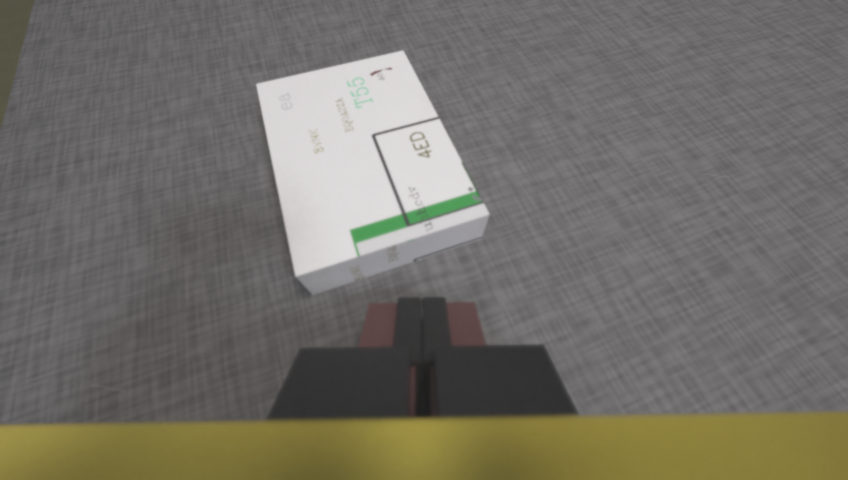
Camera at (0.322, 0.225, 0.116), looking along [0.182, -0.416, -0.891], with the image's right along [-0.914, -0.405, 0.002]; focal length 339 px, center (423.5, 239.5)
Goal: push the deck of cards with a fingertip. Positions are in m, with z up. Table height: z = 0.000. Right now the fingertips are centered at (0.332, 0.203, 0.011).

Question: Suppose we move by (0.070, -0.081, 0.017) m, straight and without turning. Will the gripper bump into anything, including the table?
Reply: Yes.

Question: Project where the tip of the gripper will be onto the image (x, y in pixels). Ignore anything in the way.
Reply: (344, 56)

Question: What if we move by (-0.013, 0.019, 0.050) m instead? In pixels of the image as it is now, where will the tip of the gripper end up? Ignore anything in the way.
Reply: (448, 395)

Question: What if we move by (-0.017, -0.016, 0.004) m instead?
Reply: (493, 294)

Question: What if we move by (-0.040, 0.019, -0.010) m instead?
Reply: (522, 447)
